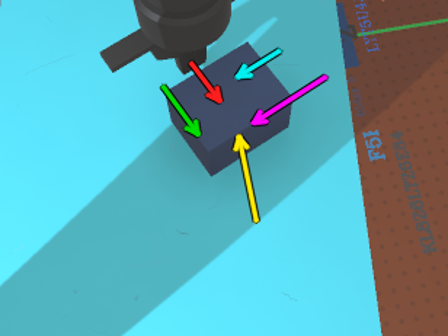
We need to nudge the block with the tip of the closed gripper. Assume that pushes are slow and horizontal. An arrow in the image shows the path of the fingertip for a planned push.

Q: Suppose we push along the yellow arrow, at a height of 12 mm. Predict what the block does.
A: It slides along with almost no turn.
